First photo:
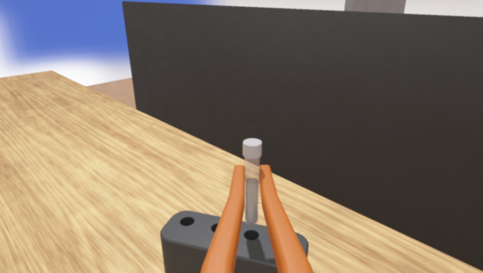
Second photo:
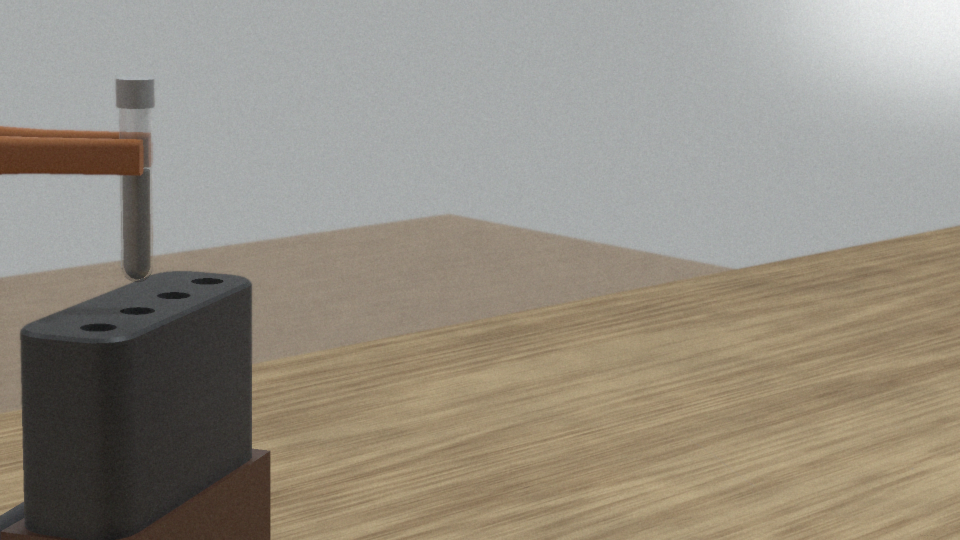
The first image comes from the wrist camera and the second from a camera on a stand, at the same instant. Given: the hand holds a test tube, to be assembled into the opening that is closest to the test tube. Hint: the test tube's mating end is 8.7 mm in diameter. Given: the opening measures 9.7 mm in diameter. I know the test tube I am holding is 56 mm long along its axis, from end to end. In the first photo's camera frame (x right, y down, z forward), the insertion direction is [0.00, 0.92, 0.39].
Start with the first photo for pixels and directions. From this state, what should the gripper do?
It's lined up and straight, so guide it straight in.
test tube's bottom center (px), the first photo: (251, 224)
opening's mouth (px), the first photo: (251, 235)
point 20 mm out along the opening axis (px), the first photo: (251, 208)
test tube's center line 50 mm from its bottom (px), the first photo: (252, 151)
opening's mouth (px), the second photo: (137, 310)
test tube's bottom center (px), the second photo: (137, 281)
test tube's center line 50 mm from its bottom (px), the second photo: (135, 100)
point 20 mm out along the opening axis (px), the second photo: (136, 239)
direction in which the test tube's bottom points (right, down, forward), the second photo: [-0.02, 0.98, 0.19]
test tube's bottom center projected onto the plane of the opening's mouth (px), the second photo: (137, 310)
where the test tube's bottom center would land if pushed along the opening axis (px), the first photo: (251, 234)
